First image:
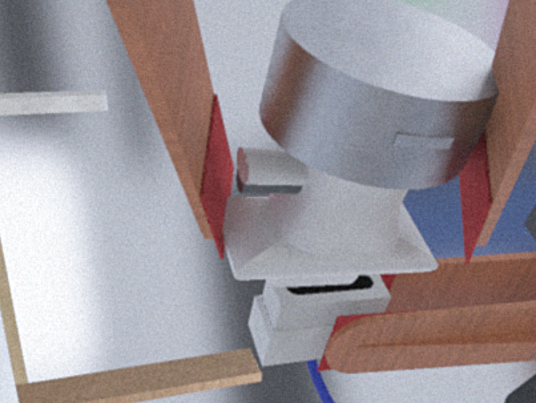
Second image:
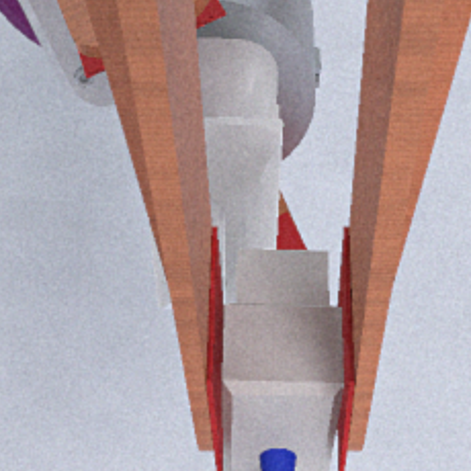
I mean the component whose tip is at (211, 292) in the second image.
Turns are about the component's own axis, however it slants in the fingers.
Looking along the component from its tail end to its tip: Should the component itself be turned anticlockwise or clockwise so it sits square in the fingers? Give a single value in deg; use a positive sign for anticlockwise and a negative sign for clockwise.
-21

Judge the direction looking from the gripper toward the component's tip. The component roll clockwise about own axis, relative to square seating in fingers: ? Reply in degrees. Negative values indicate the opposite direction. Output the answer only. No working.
-21

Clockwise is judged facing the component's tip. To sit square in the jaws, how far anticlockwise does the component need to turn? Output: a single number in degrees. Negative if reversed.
21

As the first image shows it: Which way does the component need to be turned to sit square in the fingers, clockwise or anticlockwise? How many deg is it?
21° clockwise
